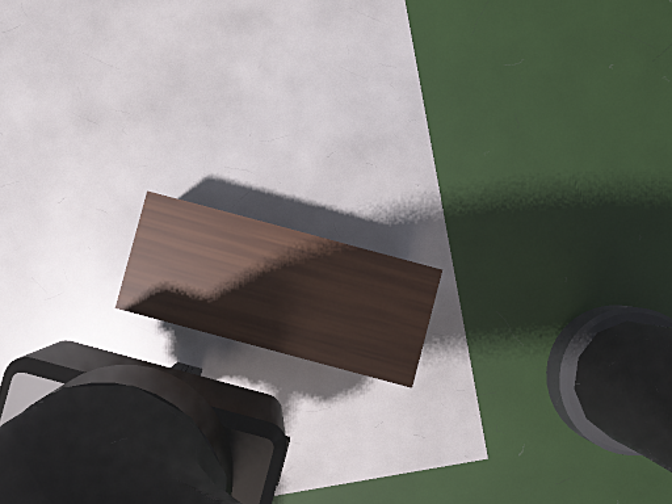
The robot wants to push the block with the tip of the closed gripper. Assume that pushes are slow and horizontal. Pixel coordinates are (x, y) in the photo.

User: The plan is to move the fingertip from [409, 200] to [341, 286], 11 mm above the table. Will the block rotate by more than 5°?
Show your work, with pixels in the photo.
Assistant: In the photo, it goes mostly down.
The center of mass is at [277, 285].
The push's line passes right of the center of mass.
Pushing down, right of the center of mass, turns it clockwise.
Answer: Yes
